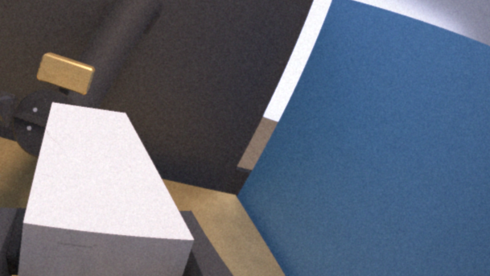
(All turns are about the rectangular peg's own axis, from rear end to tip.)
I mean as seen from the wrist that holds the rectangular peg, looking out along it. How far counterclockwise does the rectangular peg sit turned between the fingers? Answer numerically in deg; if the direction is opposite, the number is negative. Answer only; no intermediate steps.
-8

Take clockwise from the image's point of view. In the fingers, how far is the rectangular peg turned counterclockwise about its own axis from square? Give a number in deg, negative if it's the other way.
-8

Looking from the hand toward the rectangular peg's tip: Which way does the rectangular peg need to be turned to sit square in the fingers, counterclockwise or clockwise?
Counterclockwise

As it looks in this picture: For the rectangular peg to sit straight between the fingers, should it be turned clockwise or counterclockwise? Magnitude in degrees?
Counterclockwise, 8°
